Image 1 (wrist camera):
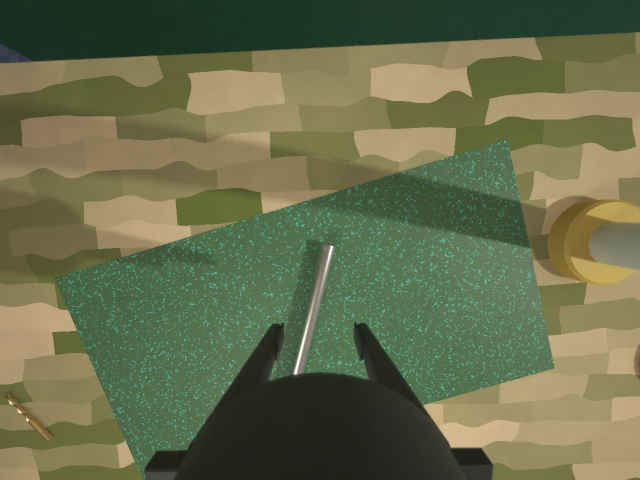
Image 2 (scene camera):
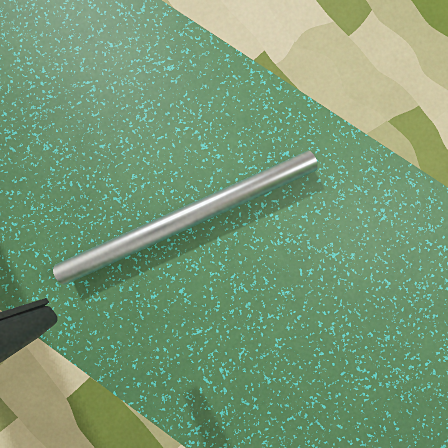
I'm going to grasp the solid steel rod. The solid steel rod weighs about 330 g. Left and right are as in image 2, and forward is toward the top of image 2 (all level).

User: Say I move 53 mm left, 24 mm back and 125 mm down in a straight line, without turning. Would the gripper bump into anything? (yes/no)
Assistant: yes
